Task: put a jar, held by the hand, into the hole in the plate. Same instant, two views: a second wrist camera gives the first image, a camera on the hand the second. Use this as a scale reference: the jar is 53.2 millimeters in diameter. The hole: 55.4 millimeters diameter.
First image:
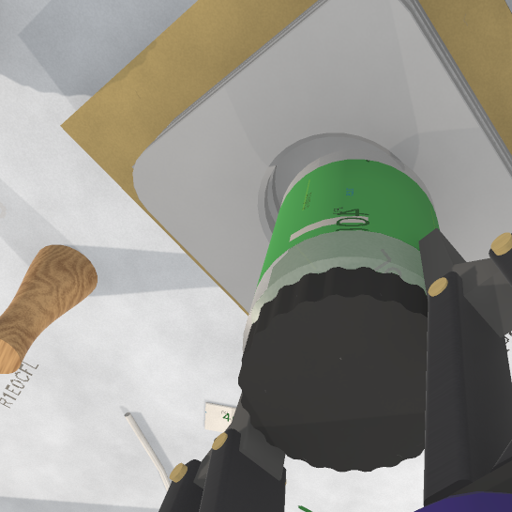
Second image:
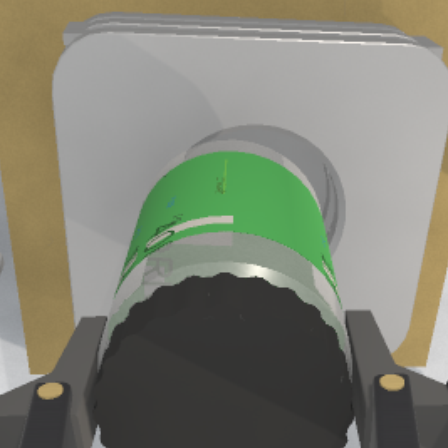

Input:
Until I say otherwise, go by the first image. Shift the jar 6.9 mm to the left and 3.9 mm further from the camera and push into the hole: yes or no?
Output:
No. Tilt the jar's tail end 3.5° to the left and 4.5° further from the camera, pivoting on its leading end. Then make that move, and slide it straight in.
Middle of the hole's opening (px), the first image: (340, 214)
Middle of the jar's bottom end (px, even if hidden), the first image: (358, 224)
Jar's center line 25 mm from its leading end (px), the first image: (357, 258)
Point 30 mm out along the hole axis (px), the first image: (329, 257)
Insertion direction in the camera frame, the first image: [0.06, -0.61, 0.79]
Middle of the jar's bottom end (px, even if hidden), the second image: (231, 226)
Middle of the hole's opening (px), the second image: (252, 220)
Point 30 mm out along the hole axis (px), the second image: (263, 262)
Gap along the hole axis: 11.2 mm
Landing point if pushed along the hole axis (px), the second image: (228, 212)
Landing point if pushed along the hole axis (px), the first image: (361, 209)
